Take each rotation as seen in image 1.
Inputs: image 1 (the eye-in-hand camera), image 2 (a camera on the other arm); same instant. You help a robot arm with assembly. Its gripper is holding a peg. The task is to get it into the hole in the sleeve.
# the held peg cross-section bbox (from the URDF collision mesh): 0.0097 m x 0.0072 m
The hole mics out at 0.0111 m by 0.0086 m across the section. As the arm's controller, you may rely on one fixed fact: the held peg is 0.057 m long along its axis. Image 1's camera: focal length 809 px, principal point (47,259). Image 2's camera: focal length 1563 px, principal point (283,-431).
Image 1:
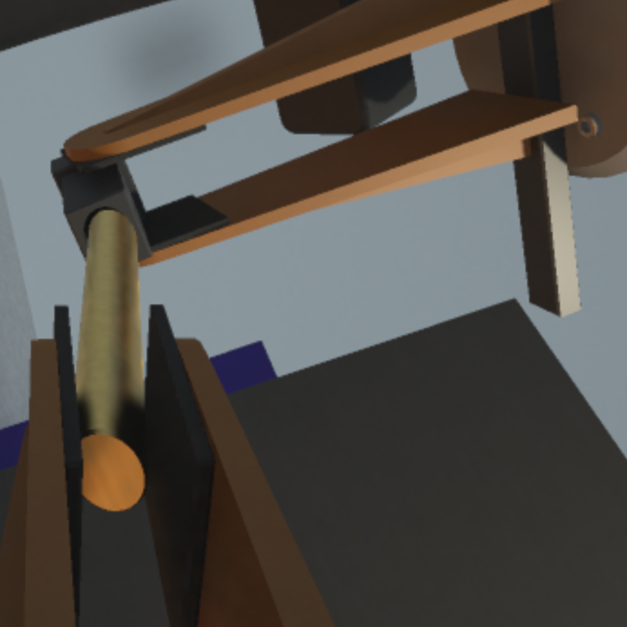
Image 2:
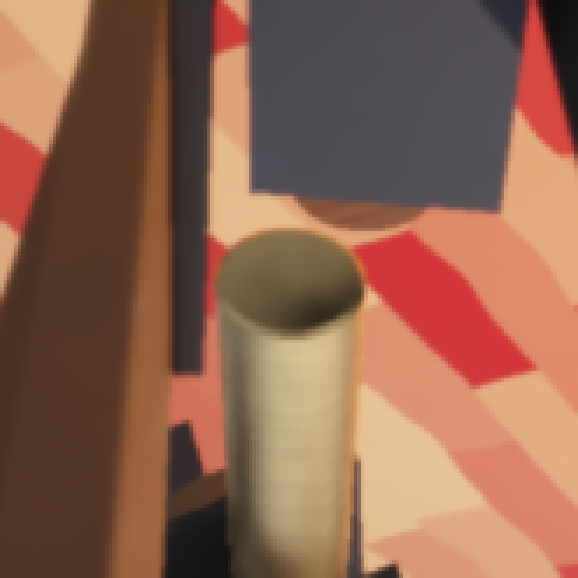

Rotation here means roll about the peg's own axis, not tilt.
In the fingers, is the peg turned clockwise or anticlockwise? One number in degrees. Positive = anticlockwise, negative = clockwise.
21
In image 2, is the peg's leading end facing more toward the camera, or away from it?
Toward
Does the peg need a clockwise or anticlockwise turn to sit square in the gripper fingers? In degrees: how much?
21° clockwise
